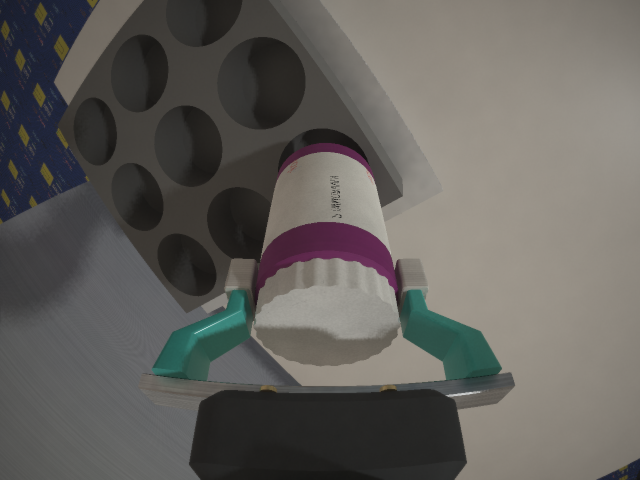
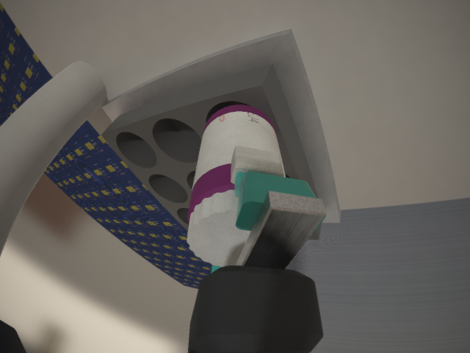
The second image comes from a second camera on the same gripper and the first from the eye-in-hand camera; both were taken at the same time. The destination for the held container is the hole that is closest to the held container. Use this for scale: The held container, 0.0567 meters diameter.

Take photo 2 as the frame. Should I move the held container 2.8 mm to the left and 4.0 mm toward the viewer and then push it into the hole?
No. That move goes the wrong way. Swing the held container's back end 13° to the left and 15° away from the viewer, pivoting on its leading end. Move the held container 2.8 mm to the left and 4.0 mm away from the viewer. Then push it straight in.

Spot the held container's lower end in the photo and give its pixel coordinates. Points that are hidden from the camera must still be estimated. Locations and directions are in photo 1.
(325, 185)

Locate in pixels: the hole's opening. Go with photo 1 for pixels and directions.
(323, 175)

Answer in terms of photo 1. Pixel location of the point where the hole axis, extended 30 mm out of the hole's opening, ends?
(310, 189)

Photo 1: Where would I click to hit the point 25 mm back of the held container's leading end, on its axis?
(325, 211)

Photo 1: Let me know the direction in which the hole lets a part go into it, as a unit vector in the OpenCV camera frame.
[0.21, -0.43, 0.88]

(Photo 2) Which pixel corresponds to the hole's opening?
(238, 130)

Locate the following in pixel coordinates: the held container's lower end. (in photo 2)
(239, 136)

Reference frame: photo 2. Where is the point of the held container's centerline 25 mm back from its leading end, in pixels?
(239, 154)

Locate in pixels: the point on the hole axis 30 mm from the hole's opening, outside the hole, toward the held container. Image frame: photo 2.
(225, 155)

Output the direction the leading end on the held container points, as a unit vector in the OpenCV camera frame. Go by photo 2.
[0.00, -0.67, 0.75]

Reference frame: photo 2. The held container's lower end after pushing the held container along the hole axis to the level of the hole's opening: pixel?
(242, 129)

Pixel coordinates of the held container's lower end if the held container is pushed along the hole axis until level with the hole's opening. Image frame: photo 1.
(328, 181)
